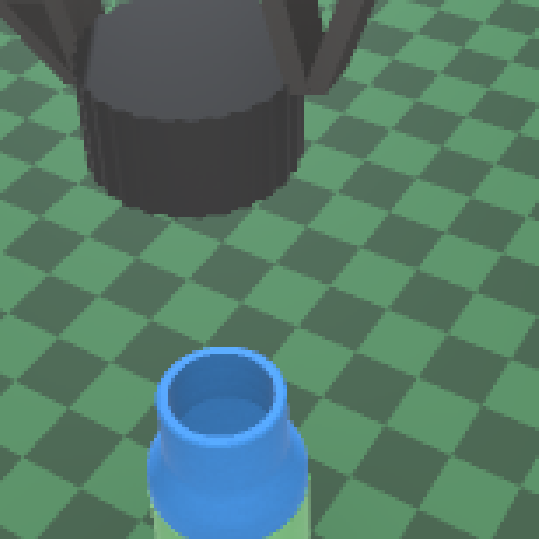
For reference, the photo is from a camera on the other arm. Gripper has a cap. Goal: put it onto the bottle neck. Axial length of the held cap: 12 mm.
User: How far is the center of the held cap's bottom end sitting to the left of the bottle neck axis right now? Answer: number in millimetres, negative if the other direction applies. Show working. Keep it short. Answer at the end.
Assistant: Bottom at (195, 145), bottle neck at (221, 393)
Gap along the axis ≈ 43.2 mm
Pushed straight on, it lands at (218, 406)
Its miss has a component of 4.6 px left
Scale that way ≈ 7.66 px/mm
Offset = 4.6 / 7.66 = 0.6 mm
Answer: +0.6
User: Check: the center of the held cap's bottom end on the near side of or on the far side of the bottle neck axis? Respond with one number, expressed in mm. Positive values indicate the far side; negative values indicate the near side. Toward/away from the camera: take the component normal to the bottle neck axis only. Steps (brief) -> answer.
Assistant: Bottom at (195, 145), bottle neck at (221, 393)
Gap along the axis ≈ 43.2 mm
Pushed straight on, it lands at (218, 406)
Its miss has a component of 13.2 px to the near side
Scale that way ≈ 5.93 px/mm
Offset = 13.2 / 5.93 = 2.2 mm
Answer: -2.2
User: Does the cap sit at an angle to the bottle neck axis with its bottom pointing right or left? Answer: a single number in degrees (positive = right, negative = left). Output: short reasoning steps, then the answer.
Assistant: Bottom at (195, 145)
10 mm back along its center line: (189, 67)
If it were straight, that would be at (188, 67)
The difference has a component of 1.5 px right
At about 9.94 px/mm, that's 1.5 / 9.94 = 0.2 mm
Its upper end leans asin(0.2 / 10) = 1° that way, so its bottom points left
Answer: -1
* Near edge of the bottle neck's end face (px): (226, 446)
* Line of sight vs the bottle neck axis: 40 deg
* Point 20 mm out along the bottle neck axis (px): (212, 285)
